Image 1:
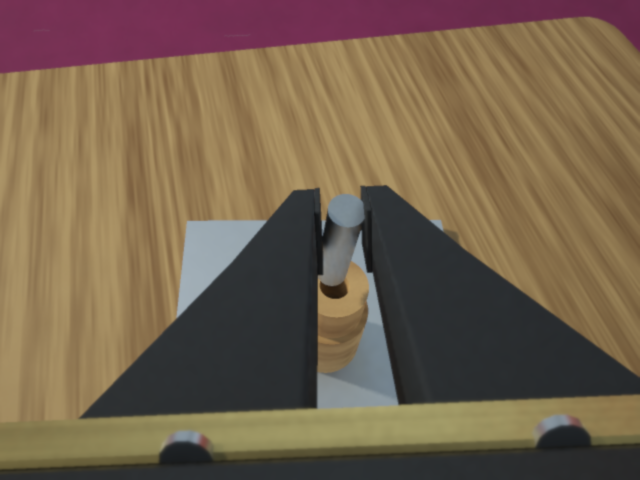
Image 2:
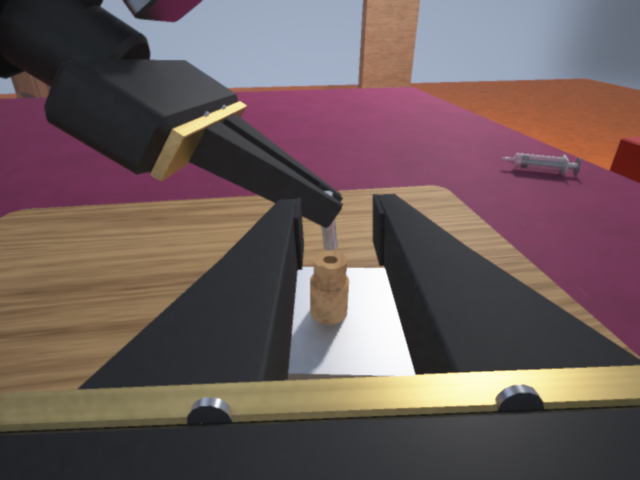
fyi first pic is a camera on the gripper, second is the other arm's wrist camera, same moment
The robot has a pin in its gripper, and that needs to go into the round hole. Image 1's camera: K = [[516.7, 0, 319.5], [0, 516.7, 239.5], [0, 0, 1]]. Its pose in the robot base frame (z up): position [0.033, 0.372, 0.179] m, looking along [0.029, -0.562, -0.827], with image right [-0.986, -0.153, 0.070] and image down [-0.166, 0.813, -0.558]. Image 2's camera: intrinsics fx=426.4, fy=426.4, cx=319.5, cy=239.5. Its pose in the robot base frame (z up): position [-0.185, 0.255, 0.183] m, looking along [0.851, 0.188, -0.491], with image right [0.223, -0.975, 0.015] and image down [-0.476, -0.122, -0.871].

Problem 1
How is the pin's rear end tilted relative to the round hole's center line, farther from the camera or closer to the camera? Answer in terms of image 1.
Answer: Closer
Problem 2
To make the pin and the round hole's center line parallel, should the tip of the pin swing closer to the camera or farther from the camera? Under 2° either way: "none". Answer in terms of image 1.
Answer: Closer
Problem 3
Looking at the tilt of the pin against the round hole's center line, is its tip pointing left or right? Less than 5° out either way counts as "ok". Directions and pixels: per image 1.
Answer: ok
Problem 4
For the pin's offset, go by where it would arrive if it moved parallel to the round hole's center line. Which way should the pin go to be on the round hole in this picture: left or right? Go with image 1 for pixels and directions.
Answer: right
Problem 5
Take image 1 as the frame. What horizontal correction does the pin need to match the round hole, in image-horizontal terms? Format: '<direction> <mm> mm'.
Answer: right 1.6 mm
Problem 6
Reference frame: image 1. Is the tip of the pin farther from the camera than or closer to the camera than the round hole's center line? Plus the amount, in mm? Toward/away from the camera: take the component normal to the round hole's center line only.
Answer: 0.4 mm closer
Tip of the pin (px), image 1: [331, 271]
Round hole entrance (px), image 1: [334, 285]
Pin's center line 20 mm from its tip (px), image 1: [339, 239]
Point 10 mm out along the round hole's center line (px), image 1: [338, 268]
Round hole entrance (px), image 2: [330, 259]
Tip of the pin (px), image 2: [330, 246]
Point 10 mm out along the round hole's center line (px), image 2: [330, 245]
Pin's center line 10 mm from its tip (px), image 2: [329, 232]
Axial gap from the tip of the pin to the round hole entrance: 8.2 mm
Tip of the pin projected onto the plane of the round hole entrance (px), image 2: [330, 258]
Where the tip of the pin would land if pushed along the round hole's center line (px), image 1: [329, 285]
